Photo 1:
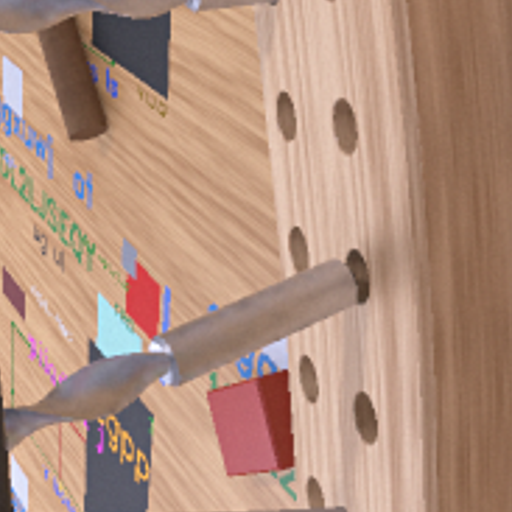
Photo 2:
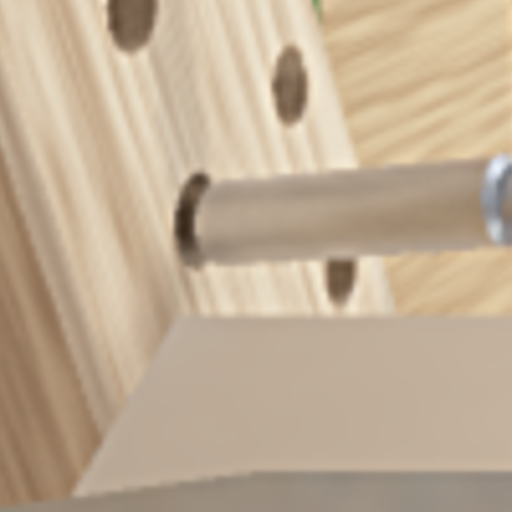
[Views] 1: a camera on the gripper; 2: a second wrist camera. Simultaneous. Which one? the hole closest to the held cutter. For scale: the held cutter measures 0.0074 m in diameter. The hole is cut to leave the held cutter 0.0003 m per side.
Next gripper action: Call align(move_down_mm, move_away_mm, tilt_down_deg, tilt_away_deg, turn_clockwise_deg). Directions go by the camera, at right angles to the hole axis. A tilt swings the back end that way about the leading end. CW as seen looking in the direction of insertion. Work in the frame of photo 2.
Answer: align(-0.3, 0.6, 2, 13, 0)
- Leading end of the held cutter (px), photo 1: (345, 280)
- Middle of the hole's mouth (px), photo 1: (356, 276)
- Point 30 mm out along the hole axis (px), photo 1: (157, 314)
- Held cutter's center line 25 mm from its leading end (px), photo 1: (196, 347)
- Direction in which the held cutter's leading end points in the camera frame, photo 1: [0.91, -0.33, 0.26]
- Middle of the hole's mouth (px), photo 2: (198, 220)
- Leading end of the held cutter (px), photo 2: (217, 223)
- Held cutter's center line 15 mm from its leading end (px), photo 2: (358, 212)
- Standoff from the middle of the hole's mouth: 2.1 mm
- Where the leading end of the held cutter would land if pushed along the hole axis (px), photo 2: (195, 224)
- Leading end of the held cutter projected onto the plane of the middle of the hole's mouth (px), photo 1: (358, 278)
